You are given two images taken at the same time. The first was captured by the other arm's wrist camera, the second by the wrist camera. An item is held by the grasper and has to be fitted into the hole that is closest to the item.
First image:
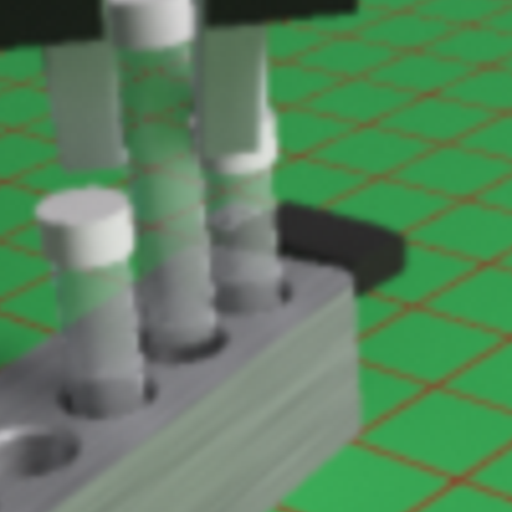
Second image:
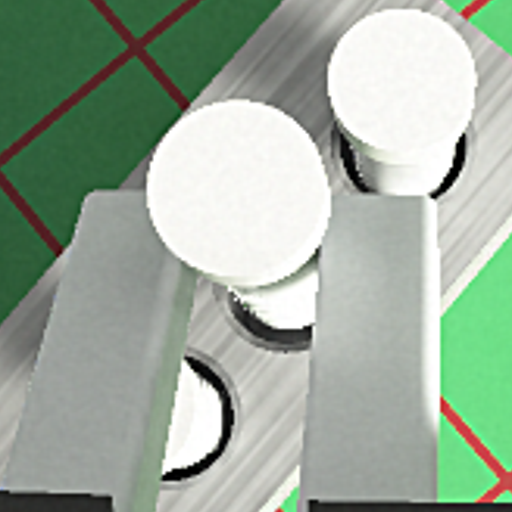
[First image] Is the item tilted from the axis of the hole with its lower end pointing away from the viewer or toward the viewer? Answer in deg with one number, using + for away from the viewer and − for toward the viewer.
-1
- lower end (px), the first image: [180, 333]
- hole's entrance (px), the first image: [180, 342]
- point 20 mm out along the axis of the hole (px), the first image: [167, 224]
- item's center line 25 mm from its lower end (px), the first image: [164, 183]
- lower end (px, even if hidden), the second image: [288, 277]
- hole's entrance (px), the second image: [286, 279]
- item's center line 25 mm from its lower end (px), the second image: [268, 244]
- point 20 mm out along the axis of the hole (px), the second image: [271, 256]
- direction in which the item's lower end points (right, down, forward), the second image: [0.00, 0.16, 0.99]
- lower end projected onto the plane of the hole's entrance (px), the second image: [289, 279]
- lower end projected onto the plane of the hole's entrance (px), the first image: [181, 342]
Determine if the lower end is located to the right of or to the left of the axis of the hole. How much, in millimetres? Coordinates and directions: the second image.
0.3 mm right
